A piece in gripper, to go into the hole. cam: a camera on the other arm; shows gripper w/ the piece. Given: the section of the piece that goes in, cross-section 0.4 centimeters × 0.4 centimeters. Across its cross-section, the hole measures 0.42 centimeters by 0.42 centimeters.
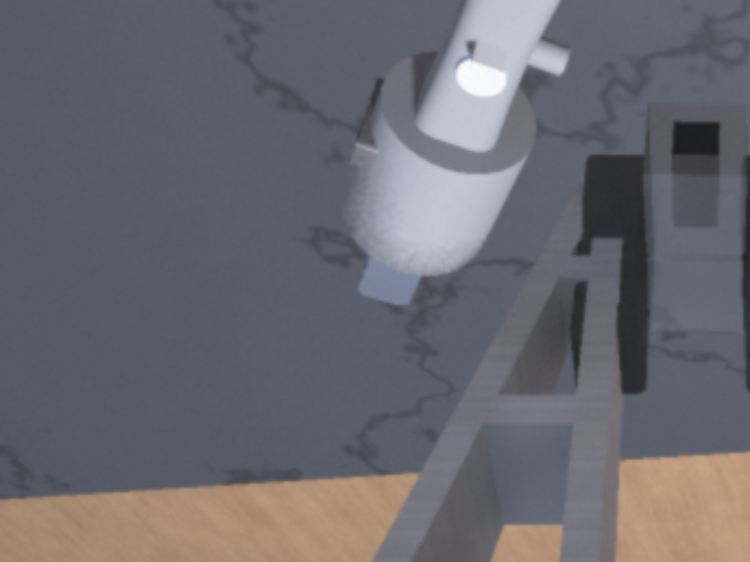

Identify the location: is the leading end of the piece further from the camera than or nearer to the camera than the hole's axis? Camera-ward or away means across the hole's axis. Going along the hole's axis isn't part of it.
nearer
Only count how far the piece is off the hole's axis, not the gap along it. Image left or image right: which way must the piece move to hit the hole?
Image right
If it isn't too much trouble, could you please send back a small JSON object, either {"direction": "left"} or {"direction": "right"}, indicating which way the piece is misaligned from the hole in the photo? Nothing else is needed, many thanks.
{"direction": "left"}
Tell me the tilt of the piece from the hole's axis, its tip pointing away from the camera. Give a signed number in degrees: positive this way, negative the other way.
+5
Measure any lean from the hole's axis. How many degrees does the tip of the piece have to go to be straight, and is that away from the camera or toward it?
5°, toward the camera
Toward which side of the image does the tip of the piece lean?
Left
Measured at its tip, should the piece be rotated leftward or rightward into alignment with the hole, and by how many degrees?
Rightward, 24°
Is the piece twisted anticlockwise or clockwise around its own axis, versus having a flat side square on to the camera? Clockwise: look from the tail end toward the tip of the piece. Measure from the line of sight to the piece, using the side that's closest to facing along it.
anticlockwise
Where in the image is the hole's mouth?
[696, 138]
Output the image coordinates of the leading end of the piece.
[384, 287]
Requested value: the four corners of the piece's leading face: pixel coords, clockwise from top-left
[372, 270], [403, 279], [396, 305], [364, 295]
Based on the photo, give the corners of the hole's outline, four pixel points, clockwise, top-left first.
[673, 121], [720, 122], [719, 155], [671, 154]
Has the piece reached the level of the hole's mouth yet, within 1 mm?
yes
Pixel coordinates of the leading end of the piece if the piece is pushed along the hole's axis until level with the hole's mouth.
[385, 293]
